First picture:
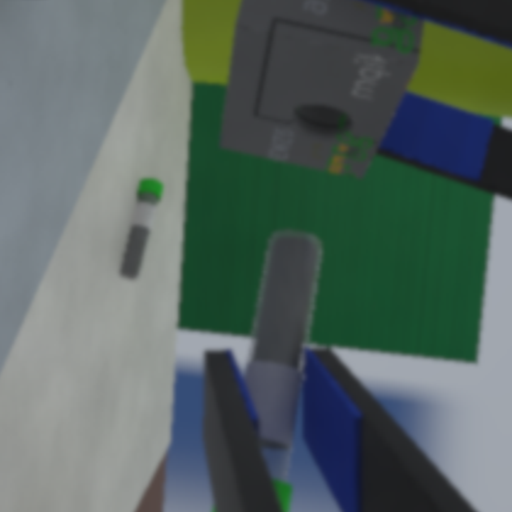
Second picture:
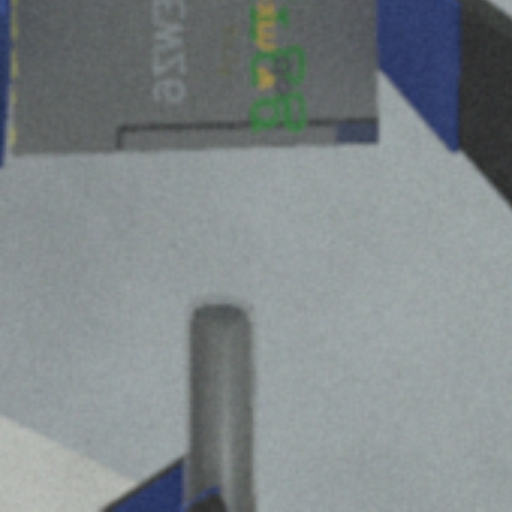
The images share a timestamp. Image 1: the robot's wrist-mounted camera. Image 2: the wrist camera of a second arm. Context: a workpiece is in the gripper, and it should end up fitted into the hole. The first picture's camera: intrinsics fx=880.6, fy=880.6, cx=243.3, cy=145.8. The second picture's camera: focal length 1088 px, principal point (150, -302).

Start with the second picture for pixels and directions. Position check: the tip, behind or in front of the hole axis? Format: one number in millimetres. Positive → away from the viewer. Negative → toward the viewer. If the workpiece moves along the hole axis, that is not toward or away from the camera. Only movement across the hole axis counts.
0.6

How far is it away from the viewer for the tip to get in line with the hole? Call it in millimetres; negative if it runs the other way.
-0.6

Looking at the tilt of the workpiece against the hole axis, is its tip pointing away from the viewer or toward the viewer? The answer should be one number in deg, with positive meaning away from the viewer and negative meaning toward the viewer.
1.2
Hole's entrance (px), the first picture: (321, 122)
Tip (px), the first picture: (296, 239)
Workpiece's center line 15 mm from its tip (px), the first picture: (280, 333)
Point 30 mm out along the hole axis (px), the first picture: (288, 295)
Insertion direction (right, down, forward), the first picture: [0.20, -0.87, 0.45]
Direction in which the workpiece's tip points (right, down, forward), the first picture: [0.18, -0.87, 0.46]
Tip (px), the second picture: (220, 307)
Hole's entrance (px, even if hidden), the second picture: (207, 122)
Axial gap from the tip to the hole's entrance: 20.4 mm
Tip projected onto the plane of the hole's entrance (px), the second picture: (218, 121)
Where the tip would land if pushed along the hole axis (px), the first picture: (318, 126)
